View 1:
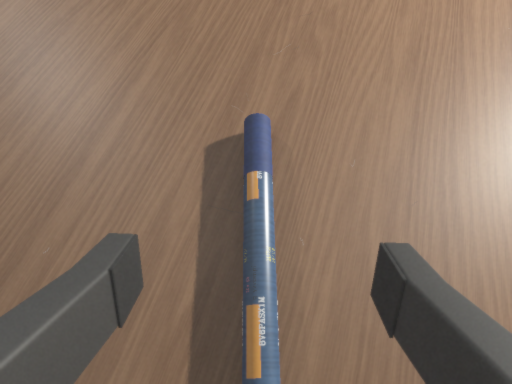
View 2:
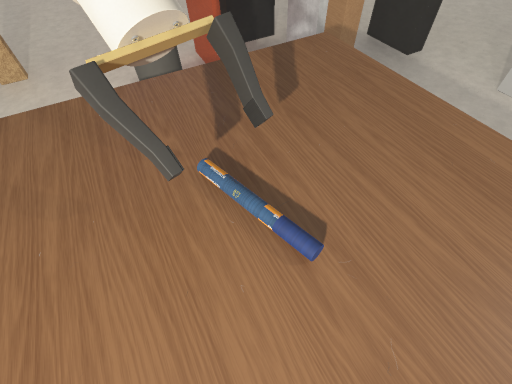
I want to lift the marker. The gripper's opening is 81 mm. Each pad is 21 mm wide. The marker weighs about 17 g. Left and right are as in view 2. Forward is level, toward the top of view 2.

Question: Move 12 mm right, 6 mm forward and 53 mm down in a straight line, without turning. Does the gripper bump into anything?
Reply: Yes
